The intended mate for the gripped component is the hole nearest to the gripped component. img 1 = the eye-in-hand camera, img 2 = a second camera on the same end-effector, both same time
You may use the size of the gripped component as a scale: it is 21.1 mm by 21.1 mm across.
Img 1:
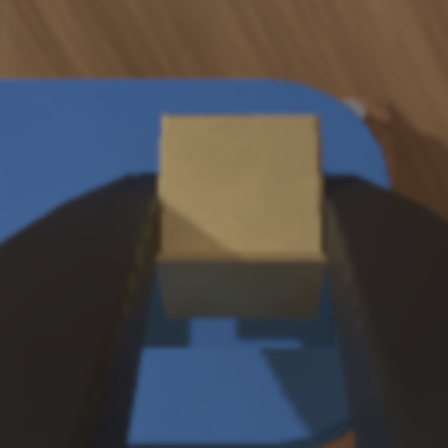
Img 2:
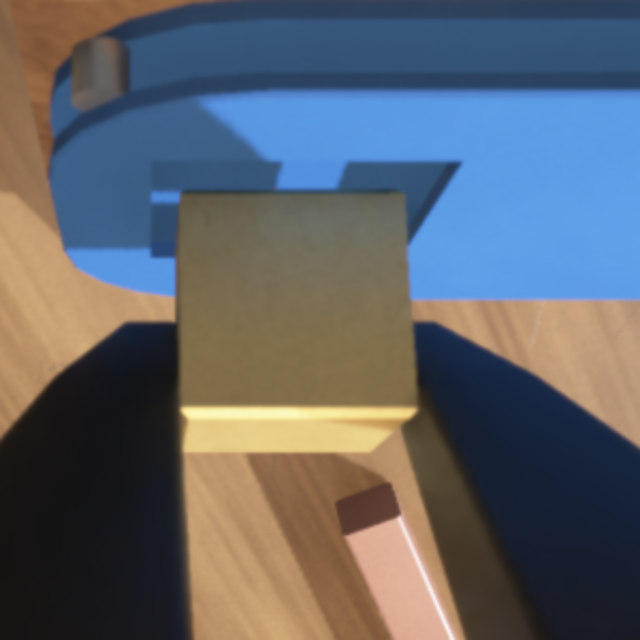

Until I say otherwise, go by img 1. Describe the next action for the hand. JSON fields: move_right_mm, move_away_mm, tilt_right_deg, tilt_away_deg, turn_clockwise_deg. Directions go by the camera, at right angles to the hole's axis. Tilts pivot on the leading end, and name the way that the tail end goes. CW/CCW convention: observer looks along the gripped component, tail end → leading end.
{"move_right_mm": -1.1, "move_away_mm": 0.0, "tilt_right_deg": 0, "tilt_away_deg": 0, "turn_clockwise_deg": 0}
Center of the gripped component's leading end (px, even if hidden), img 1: (241, 252)
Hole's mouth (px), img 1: (234, 255)
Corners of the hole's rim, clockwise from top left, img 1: (142, 171), (326, 171), (334, 348), (132, 348)
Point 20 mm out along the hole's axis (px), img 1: (233, 191)
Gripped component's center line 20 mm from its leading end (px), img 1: (241, 188)
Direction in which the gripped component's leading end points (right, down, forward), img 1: [0.00, 0.49, 0.87]
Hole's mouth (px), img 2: (289, 214)
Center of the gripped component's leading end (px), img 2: (279, 224)
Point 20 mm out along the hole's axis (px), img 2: (296, 407)
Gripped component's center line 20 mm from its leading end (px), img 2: (286, 418)
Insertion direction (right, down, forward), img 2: [0.00, -0.96, 0.27]
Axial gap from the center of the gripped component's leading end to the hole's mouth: 1.0 mm
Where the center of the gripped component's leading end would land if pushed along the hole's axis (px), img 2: (279, 214)
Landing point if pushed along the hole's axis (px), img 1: (241, 255)
